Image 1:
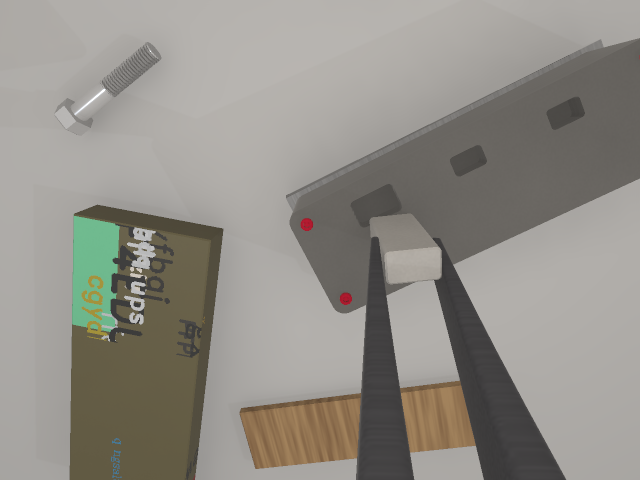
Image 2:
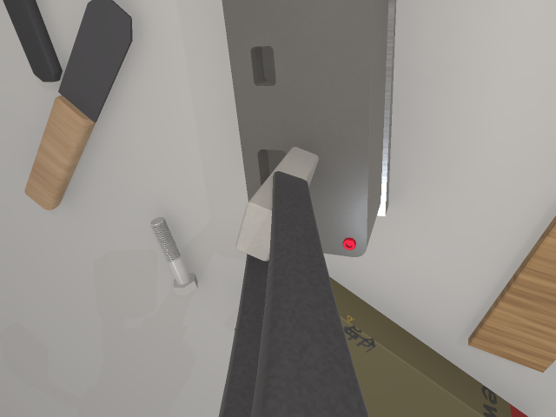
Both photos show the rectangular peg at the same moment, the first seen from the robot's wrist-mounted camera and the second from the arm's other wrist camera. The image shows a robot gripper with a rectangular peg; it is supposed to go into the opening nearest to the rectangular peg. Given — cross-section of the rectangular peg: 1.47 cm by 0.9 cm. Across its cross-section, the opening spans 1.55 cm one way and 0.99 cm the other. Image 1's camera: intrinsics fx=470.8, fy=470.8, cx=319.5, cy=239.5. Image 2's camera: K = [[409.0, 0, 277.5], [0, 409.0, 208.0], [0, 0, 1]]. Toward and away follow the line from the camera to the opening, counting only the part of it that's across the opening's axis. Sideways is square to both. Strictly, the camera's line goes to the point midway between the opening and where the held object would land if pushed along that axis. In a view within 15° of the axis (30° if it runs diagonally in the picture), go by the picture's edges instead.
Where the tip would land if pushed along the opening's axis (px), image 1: (391, 227)
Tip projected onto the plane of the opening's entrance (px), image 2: (299, 170)

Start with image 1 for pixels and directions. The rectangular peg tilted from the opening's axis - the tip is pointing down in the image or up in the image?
Up

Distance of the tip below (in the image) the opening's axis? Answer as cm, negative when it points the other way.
0.74

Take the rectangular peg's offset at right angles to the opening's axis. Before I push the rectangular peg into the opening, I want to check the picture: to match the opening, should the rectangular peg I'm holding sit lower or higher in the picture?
higher

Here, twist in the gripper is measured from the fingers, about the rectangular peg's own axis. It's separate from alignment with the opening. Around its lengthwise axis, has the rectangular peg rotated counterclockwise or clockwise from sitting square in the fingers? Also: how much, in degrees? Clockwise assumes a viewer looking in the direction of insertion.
Counterclockwise, 7°
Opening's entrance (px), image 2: (273, 172)
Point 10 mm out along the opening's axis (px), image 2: (261, 185)
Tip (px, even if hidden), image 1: (391, 228)
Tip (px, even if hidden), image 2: (299, 170)
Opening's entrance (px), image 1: (376, 206)
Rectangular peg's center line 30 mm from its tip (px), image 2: (268, 217)
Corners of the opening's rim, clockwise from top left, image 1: (348, 203), (391, 182), (403, 208), (361, 229)

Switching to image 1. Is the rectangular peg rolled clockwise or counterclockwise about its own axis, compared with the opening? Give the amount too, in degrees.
Clockwise, 21°

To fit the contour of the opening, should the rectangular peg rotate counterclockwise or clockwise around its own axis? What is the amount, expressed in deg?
Counterclockwise, 21°

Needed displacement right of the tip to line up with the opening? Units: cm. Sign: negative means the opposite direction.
-0.54

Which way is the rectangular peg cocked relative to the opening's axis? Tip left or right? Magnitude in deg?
Left, 1°

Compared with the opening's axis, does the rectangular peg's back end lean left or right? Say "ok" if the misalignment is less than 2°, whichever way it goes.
ok
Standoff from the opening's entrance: 0.04 cm
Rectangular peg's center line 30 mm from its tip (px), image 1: (408, 256)

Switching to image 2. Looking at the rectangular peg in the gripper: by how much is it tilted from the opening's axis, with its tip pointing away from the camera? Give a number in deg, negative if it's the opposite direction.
2

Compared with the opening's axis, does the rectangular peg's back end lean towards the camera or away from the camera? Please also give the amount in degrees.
Towards, 2°

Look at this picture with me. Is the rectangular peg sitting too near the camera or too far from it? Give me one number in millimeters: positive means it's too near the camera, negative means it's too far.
+7.0 mm

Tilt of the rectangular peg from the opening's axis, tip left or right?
Left

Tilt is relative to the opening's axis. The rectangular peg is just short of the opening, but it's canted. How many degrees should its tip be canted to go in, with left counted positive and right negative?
-2°
